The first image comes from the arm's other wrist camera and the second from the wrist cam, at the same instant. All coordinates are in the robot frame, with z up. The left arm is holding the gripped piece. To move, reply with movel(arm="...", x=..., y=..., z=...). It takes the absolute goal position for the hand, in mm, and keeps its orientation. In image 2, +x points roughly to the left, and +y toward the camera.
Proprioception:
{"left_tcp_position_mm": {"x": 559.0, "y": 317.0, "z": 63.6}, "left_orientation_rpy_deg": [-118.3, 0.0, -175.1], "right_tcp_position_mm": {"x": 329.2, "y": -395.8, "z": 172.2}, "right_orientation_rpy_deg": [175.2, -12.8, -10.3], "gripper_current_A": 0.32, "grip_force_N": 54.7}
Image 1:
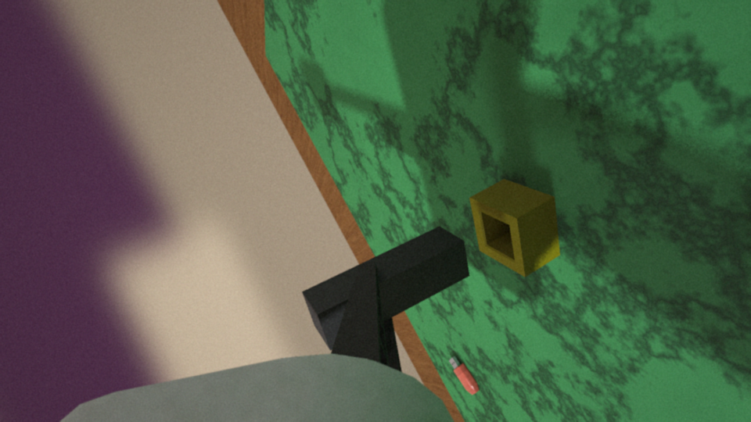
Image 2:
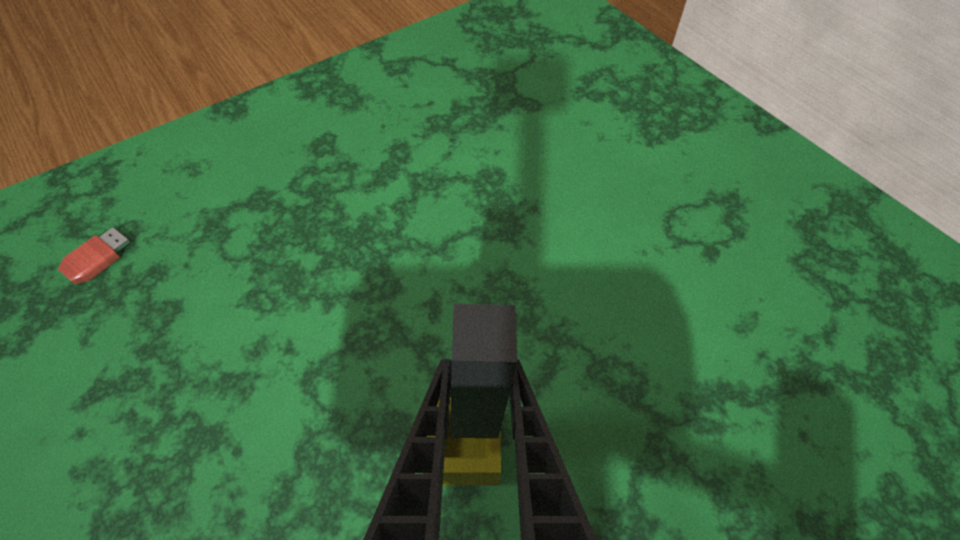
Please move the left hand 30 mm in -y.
movel(arm="left", x=559.0, y=287.0, z=63.6)
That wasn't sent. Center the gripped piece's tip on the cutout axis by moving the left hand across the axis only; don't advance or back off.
movel(arm="left", x=564.0, y=317.4, z=63.6)
